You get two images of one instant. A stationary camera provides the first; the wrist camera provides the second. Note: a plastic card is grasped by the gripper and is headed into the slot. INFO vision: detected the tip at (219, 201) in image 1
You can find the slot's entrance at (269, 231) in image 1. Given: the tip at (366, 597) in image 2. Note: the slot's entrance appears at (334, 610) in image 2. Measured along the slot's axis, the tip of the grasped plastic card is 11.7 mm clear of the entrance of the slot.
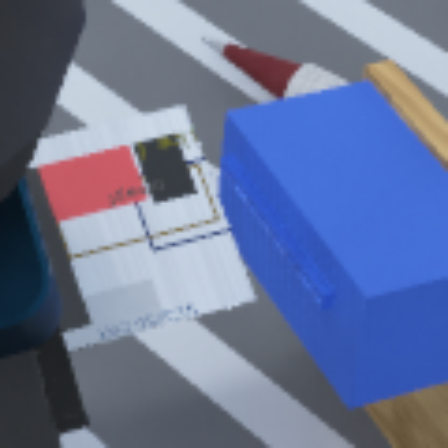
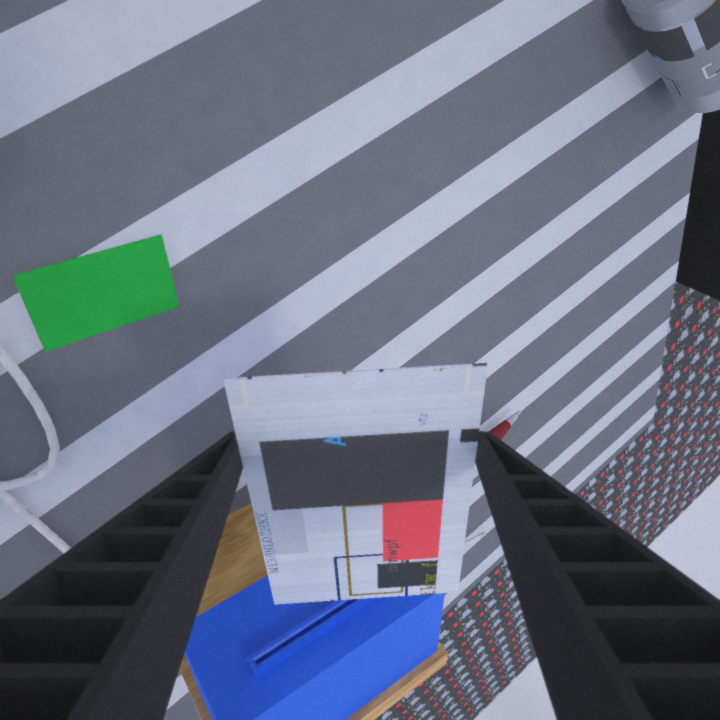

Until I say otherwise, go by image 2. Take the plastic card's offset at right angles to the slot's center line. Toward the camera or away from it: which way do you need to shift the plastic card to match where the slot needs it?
Away
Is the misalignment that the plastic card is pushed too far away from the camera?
No
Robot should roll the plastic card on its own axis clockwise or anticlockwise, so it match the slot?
anticlockwise
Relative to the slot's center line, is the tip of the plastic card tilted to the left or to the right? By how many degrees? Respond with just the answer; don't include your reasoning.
1° right
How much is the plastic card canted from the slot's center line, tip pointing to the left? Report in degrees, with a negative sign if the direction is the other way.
-1
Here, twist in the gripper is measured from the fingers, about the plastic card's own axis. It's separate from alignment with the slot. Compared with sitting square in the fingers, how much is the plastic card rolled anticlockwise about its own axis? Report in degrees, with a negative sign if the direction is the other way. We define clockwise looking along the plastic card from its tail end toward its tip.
3
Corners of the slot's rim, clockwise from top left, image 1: (225, 168), (316, 293), (316, 297), (225, 172)
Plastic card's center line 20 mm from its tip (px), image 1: (148, 219)
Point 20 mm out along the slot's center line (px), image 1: (198, 248)
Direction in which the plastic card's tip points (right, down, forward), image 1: [0.91, -0.21, 0.37]
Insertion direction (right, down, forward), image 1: [0.92, -0.19, 0.35]
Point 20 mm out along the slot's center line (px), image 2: (331, 573)
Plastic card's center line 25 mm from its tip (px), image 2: (364, 547)
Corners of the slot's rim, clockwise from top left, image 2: (257, 657), (399, 566), (402, 568), (259, 661)
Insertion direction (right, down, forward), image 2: [0.01, 0.79, 0.61]
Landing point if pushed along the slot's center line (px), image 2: (366, 618)
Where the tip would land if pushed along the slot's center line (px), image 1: (260, 191)
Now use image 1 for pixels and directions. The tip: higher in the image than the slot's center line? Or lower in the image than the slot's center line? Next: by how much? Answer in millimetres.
10.3 mm higher
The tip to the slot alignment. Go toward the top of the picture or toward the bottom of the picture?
Down
